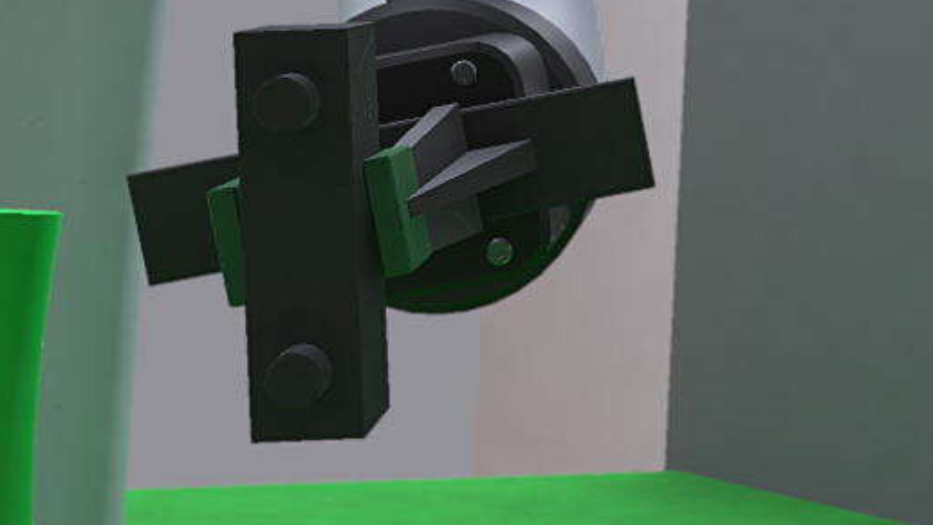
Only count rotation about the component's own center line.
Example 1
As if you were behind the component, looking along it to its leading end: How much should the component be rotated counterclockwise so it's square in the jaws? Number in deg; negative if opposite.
-8.9
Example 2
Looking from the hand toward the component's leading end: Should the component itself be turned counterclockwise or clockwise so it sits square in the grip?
Clockwise
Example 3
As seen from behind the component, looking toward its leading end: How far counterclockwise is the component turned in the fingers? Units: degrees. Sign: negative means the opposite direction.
+8.9
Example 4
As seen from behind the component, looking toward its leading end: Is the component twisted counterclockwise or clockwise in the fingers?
Counterclockwise
